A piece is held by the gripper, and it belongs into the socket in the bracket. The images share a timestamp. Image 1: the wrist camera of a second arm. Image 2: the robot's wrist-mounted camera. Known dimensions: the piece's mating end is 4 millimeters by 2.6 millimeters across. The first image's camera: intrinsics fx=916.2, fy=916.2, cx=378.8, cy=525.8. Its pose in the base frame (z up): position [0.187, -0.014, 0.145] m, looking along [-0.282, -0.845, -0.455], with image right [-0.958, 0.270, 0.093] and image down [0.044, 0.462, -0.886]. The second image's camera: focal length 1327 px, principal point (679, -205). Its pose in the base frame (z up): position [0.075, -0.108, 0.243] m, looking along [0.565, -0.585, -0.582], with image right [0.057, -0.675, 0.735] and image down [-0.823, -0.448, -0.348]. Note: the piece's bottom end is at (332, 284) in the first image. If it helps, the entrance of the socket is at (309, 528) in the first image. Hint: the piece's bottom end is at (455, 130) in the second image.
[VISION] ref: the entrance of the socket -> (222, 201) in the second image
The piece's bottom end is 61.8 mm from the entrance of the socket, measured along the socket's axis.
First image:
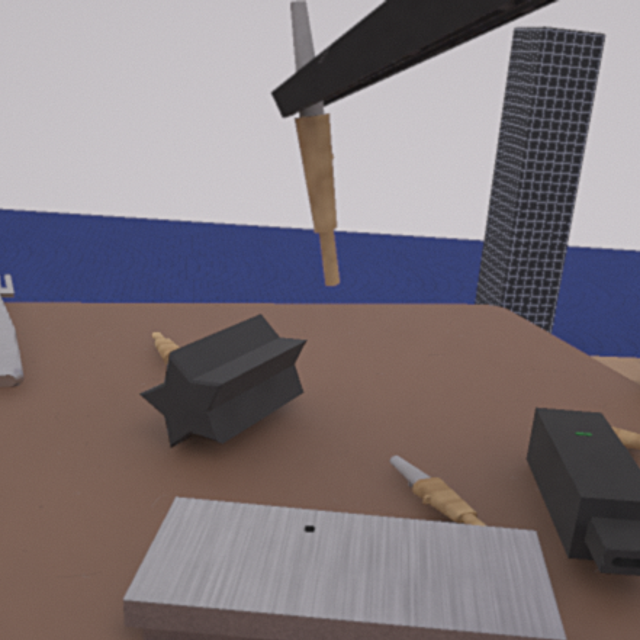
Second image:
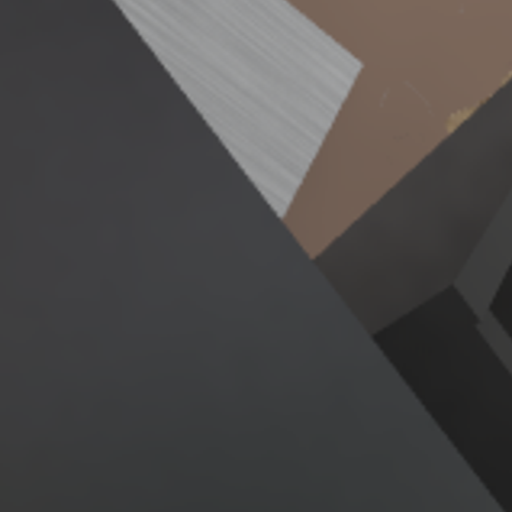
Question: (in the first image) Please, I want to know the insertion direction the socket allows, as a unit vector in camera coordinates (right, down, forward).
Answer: [-0.09, 0.89, 0.45]

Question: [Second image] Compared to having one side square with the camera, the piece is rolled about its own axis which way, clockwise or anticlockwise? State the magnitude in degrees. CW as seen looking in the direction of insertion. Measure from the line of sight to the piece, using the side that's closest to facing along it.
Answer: Unclear from this view: probably between 11° clockwise and 23° anticlockwise. A closer look or another angle would help.

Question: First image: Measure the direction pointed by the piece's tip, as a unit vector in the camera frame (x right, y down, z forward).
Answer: [0.10, 0.89, 0.44]

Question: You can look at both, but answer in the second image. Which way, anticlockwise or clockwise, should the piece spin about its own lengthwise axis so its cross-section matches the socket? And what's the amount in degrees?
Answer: Hard to tell from this view: somewhere between 3° anticlockwise and 31° anticlockwise. A closer look or another angle would help.

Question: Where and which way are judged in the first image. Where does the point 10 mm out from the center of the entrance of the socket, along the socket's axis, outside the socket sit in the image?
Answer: (312, 493)

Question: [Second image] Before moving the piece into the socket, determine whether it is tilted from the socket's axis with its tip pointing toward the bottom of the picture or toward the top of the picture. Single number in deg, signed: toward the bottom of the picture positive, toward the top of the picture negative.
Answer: +7

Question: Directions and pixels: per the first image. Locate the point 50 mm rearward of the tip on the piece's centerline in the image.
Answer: (301, 28)

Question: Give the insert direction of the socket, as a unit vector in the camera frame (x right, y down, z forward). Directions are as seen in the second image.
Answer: [-0.74, 0.35, 0.58]

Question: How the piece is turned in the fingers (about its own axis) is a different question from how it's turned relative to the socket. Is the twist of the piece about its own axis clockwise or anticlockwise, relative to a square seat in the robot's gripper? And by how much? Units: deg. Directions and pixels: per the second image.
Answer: Unclear from this view: probably between 5° clockwise and 23° anticlockwise. I'd look again from closer, or from another side.

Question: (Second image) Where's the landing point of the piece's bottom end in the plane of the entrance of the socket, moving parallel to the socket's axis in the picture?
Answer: (214, 207)

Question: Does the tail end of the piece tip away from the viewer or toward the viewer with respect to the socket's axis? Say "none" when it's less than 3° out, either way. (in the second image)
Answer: away

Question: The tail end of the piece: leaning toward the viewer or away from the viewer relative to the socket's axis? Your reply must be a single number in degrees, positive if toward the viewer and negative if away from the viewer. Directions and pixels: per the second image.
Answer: -9

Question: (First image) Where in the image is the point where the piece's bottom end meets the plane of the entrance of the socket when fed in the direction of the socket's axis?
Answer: (315, 530)

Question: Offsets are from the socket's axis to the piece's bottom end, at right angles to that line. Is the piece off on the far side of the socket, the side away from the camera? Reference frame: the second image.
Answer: No

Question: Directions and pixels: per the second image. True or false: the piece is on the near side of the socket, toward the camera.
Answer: True

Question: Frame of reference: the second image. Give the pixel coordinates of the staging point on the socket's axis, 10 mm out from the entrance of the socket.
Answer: (256, 190)

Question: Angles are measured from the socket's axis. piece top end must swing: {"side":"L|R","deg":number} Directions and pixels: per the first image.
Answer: {"side":"R","deg":11}

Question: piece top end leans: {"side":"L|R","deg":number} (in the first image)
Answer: {"side":"L","deg":11}
